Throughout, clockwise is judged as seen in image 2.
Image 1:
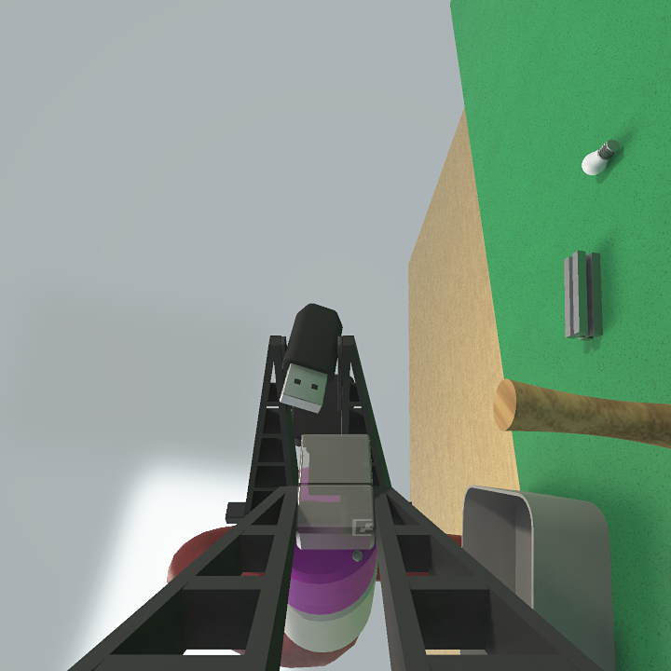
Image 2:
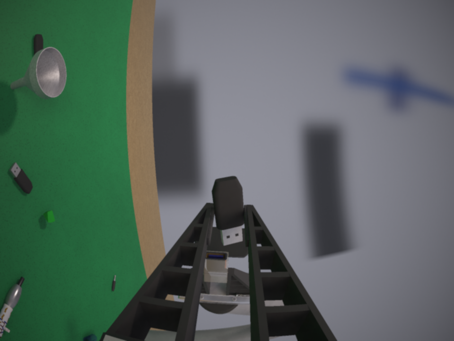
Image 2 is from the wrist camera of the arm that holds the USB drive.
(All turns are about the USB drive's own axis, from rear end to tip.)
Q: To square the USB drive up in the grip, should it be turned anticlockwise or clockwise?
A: clockwise
